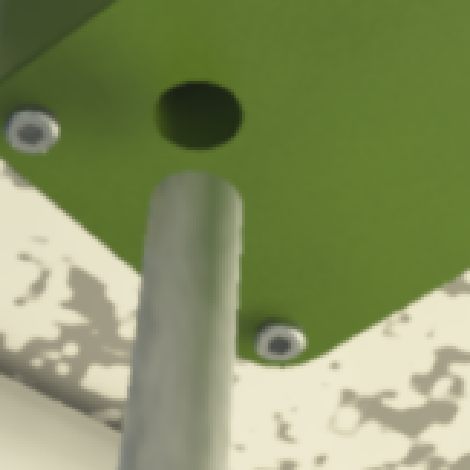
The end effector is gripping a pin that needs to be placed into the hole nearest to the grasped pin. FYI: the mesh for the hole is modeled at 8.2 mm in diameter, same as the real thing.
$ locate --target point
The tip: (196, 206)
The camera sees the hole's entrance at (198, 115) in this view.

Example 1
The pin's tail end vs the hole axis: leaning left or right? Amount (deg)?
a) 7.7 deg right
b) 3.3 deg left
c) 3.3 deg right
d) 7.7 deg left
b
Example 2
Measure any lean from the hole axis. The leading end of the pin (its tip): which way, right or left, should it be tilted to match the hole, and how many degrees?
Left, 3.3°
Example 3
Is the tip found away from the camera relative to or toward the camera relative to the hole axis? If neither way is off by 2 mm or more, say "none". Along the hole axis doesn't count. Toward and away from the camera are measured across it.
Away
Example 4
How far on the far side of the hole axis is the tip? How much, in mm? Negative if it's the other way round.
2.7
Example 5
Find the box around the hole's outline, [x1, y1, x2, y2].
[153, 80, 243, 150]
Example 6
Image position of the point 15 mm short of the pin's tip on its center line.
(184, 341)
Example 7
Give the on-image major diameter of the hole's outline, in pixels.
90 px
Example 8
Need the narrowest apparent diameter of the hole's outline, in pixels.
70 px
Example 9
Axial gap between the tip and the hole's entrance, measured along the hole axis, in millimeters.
8.6 mm
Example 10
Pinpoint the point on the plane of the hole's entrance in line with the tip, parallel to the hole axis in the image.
(196, 139)
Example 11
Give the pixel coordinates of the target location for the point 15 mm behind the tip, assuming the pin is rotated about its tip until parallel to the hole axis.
(195, 341)
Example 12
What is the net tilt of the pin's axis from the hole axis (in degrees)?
3.3 deg
